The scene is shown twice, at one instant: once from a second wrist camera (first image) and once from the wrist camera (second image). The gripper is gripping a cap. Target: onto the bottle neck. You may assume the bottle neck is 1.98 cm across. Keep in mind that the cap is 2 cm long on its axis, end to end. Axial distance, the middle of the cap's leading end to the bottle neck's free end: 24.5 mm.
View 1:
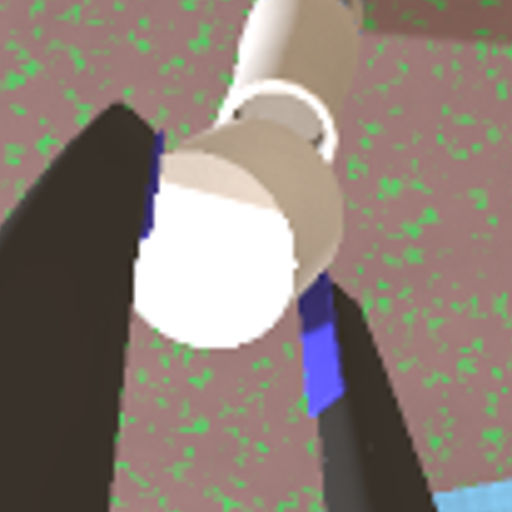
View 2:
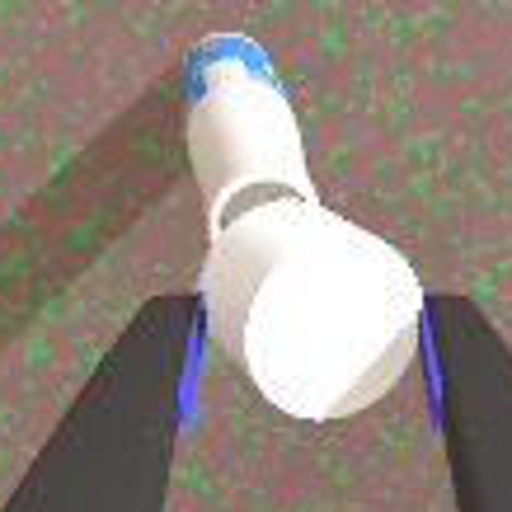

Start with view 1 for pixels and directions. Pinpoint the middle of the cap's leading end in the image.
[257, 206]
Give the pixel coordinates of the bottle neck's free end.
[276, 138]
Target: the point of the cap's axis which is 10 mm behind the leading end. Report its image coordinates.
[229, 227]
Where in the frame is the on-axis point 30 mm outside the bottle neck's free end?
[254, 220]
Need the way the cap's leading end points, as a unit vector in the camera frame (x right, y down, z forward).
[0.39, -0.19, 0.90]
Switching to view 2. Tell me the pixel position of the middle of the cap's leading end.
[280, 283]
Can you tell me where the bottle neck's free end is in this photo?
[265, 225]
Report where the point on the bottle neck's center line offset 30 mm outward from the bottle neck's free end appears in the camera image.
[286, 303]
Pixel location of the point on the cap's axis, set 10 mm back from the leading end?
[307, 305]
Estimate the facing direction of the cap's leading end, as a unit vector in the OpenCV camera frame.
[-0.40, -0.22, 0.89]
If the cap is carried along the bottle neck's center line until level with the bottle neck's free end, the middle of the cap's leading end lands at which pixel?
[264, 222]
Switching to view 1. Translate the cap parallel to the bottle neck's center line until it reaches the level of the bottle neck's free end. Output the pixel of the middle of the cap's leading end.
[274, 141]
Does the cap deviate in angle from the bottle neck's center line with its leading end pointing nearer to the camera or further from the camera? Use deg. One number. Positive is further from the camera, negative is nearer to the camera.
3
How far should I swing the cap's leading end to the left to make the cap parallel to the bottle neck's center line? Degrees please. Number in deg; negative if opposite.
17
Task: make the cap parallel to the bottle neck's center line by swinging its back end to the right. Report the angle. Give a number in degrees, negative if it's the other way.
17
